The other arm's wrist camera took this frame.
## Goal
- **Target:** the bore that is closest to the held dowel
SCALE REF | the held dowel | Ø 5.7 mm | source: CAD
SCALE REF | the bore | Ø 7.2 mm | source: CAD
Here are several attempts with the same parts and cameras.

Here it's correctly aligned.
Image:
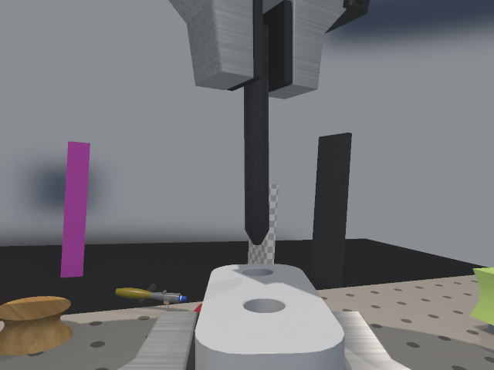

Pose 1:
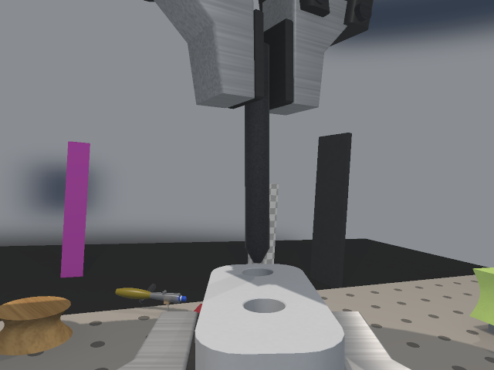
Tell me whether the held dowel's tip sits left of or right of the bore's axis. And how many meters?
0.0000 m
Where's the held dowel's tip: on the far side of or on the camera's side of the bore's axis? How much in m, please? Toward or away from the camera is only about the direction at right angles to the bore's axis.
0.0000 m
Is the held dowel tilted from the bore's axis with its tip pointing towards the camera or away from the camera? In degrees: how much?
Away, 0.3°
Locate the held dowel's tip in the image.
(257, 262)

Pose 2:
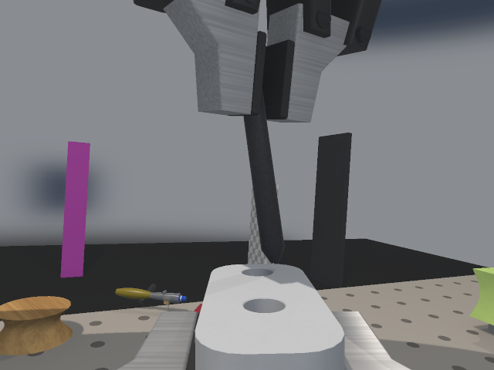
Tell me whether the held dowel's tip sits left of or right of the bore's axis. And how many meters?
Right, 0.0042 m
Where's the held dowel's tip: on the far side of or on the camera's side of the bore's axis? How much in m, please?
Far side, 0.0031 m
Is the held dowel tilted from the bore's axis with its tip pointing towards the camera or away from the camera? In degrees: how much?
Towards, 7.3°
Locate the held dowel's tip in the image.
(274, 262)

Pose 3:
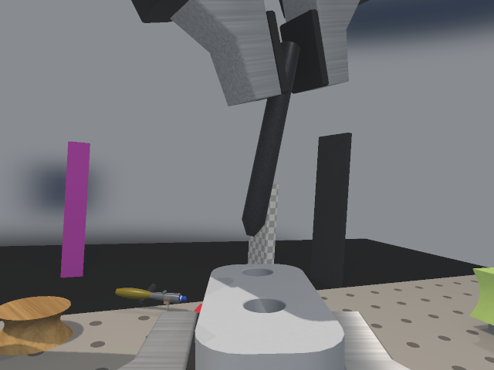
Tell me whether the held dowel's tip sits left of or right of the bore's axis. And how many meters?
Left, 0.0016 m
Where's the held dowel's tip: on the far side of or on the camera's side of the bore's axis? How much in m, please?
Far side, 0.0019 m
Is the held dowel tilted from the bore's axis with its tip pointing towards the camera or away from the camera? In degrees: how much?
Towards, 11.3°
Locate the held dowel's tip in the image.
(250, 235)

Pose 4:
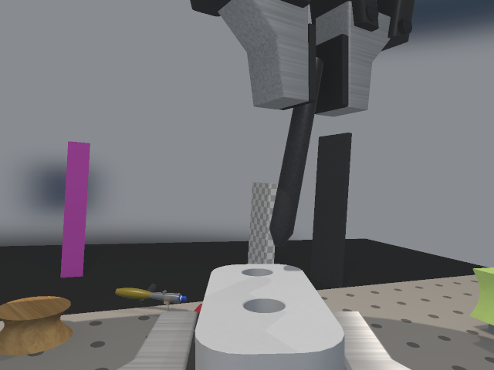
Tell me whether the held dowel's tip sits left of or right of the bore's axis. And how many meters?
Right, 0.0049 m
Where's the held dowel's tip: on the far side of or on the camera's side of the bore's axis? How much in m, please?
Far side, 0.0003 m
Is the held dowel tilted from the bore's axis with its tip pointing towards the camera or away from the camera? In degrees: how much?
Towards, 17.2°
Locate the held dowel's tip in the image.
(278, 245)

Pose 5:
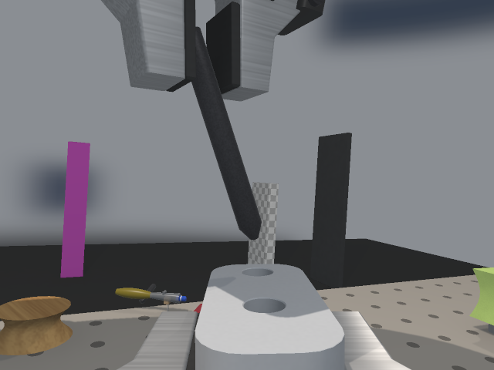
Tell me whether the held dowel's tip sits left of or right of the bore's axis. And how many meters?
Left, 0.0006 m
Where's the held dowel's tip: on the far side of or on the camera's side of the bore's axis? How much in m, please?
Far side, 0.0019 m
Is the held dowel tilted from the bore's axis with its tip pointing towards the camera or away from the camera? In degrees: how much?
Away, 4.1°
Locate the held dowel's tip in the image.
(254, 238)

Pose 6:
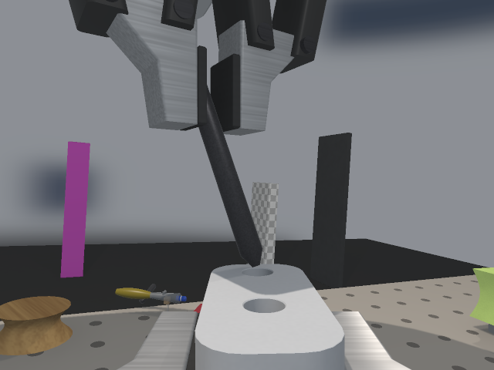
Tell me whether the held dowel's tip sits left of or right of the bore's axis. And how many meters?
Left, 0.0003 m
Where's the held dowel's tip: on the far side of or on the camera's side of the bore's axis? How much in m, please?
Far side, 0.0032 m
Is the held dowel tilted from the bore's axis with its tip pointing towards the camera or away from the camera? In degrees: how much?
Towards, 11.0°
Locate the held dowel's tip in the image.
(256, 266)
